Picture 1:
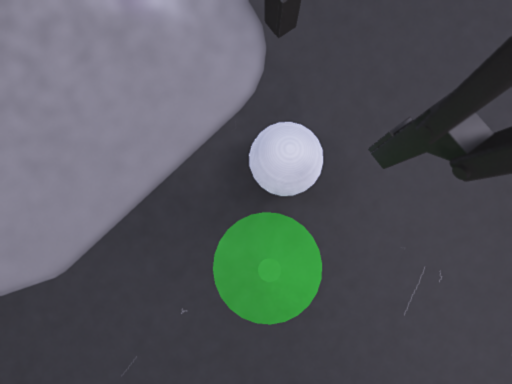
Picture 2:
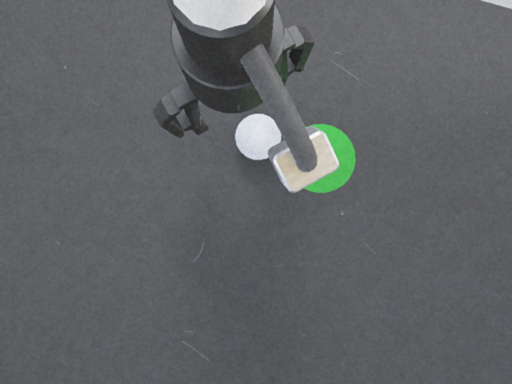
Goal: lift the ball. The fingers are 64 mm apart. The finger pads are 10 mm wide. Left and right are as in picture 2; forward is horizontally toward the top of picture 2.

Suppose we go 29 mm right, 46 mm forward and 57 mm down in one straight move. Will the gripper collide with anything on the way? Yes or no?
No
